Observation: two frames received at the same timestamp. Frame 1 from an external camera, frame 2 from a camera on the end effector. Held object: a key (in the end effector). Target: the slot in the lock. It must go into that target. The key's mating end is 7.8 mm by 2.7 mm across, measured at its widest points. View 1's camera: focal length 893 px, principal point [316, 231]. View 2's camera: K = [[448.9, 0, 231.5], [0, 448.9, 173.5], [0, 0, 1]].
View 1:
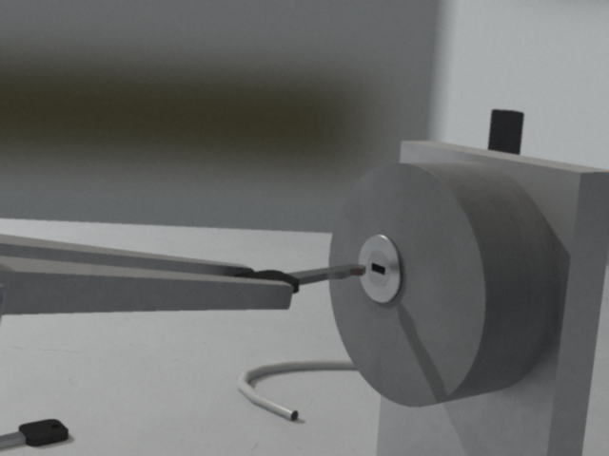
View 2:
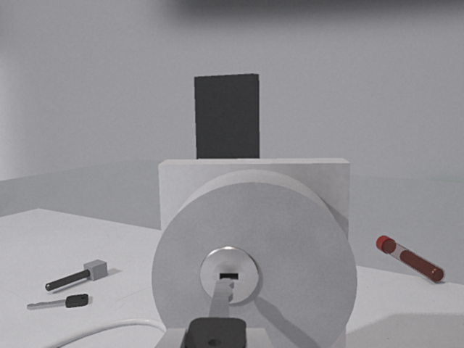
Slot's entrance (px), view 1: [378, 268]
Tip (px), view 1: [363, 269]
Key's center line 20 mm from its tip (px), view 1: [318, 275]
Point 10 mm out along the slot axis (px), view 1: [356, 271]
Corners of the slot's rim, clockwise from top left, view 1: [372, 262], [385, 267], [384, 275], [371, 270]
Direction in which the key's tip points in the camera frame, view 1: [0.83, -0.10, 0.54]
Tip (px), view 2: [226, 281]
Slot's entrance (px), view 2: [228, 276]
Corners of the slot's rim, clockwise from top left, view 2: [219, 272], [238, 272], [238, 279], [219, 279]
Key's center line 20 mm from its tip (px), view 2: [222, 305]
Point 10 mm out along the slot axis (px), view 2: [227, 285]
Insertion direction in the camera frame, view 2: [0.06, -0.16, 0.99]
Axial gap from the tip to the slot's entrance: 6.2 mm
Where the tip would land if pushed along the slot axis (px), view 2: [227, 275]
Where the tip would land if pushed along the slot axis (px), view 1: [377, 267]
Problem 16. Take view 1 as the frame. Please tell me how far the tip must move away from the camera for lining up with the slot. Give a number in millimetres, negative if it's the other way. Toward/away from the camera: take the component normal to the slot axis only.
-0.5
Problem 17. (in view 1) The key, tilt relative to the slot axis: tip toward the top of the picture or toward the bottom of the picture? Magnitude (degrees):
Up, 2°
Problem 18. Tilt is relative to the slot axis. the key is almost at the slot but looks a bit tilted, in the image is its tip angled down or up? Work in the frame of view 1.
its tip is angled up.
